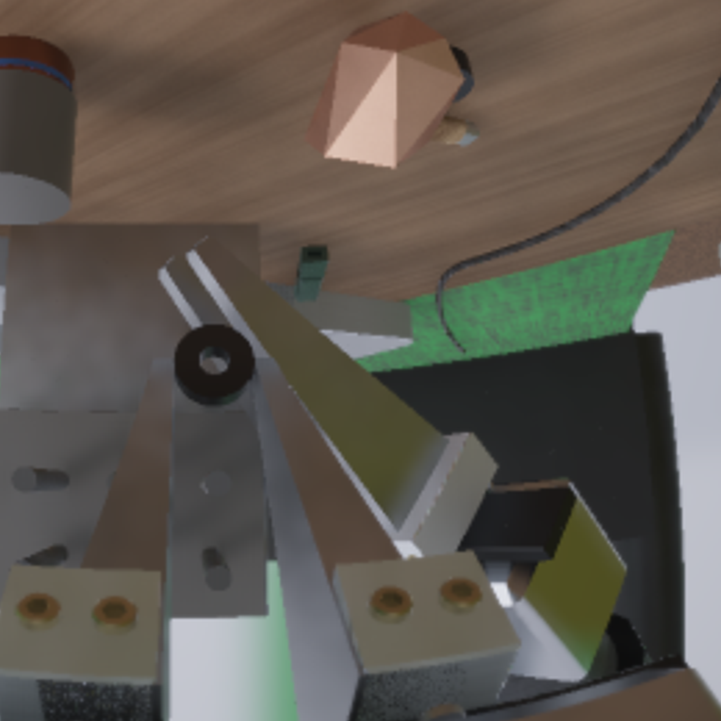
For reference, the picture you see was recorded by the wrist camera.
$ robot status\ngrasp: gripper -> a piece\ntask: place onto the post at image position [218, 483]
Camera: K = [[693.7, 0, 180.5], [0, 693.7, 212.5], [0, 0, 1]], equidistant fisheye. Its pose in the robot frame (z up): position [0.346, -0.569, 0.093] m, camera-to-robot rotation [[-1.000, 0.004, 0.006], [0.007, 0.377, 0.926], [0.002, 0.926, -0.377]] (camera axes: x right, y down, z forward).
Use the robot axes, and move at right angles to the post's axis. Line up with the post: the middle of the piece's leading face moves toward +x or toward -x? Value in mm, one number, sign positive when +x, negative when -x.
-1
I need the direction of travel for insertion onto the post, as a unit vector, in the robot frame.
[0.00, 1.00, 0.00]
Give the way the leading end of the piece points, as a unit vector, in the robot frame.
[-0.01, 0.97, 0.23]
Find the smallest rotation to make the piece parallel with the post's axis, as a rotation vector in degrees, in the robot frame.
[-13, 0, 0]
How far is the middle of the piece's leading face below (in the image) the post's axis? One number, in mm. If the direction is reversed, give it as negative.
-28
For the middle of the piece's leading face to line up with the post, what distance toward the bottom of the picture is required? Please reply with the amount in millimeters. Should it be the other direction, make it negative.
+28
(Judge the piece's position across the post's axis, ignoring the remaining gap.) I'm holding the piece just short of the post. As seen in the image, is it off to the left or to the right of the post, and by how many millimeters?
To the left, 1 mm
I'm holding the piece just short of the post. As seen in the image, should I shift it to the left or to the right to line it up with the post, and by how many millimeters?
To the right, 1 mm
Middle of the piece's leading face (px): (213, 370)
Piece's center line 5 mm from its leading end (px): (214, 362)
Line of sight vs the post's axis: 2.6°
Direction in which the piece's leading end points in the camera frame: [0.01, 0.58, 0.82]
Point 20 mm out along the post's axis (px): (222, 483)
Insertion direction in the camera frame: [0.01, 0.38, 0.93]
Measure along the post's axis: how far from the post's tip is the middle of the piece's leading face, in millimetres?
Can't tell exactly from nearly end-on: roughly 0 to 13 mm. A side view would help.
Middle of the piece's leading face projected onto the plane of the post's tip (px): (212, 374)
